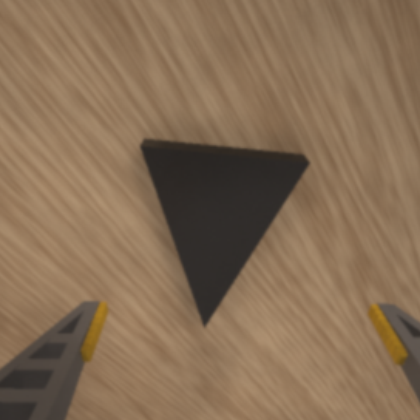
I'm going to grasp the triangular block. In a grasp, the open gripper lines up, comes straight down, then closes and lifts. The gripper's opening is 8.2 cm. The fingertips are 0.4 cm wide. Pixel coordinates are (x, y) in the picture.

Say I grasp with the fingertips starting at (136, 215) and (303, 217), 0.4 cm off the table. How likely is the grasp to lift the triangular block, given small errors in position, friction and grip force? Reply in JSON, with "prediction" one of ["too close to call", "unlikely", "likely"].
{"prediction": "likely"}
